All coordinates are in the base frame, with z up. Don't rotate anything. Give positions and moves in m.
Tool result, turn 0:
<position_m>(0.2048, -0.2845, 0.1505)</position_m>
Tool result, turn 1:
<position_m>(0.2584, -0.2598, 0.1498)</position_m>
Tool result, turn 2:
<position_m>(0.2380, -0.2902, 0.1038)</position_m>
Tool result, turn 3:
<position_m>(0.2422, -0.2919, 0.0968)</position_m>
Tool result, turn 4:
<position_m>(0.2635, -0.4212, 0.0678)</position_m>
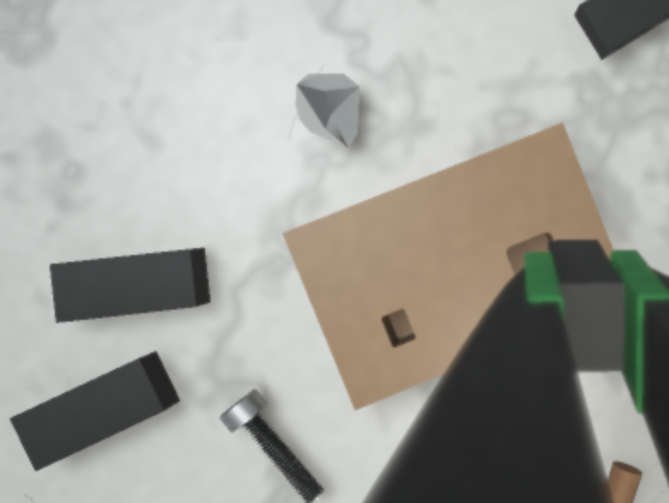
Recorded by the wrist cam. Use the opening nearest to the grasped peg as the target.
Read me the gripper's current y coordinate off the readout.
-0.4212
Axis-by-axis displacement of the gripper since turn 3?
(0.0213, -0.1293, -0.0290)
